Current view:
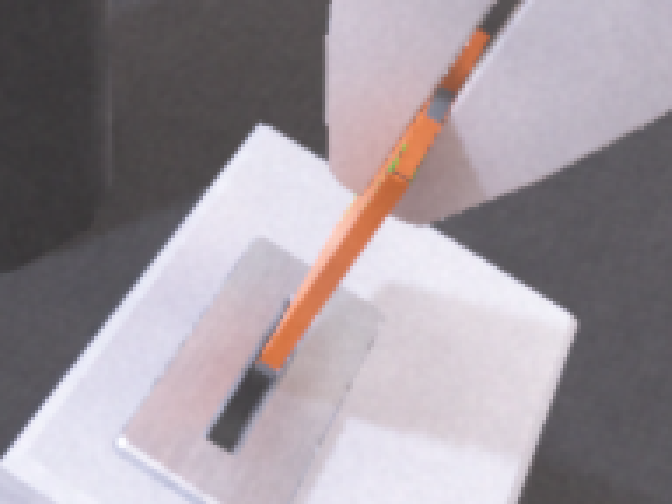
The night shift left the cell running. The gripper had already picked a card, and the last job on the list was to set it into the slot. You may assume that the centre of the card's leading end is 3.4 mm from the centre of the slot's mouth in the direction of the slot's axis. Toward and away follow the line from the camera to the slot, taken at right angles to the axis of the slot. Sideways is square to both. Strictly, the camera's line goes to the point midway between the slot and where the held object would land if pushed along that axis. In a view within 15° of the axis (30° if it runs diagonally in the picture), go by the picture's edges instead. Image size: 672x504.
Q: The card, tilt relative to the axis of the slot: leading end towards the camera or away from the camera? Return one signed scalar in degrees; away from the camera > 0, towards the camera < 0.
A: 10
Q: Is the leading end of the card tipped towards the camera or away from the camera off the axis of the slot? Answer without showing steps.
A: away
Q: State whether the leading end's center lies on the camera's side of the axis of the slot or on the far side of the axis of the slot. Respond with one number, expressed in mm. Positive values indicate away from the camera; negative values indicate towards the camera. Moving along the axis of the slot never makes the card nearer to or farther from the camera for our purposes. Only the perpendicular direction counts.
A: 10
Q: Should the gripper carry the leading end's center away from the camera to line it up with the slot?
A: no
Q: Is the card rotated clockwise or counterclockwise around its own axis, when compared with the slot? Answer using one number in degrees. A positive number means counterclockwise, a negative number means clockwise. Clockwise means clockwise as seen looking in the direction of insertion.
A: 1
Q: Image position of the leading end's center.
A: x=306, y=296
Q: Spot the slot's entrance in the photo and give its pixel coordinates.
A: x=264, y=369
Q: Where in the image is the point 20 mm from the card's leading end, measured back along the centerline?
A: x=386, y=180
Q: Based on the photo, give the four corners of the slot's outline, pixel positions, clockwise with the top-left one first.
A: x=291, y=297, x=315, y=312, x=233, y=451, x=207, y=434
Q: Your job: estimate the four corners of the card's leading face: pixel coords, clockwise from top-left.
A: x=338, y=221, x=354, y=231, x=271, y=379, x=253, y=368
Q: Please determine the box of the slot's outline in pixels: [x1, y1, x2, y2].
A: [207, 297, 315, 451]
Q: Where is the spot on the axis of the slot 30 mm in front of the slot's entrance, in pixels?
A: x=402, y=158
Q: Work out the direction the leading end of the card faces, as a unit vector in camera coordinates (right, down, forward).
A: [-0.32, 0.61, 0.73]
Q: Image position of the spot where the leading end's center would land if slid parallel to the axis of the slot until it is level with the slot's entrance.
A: x=292, y=317
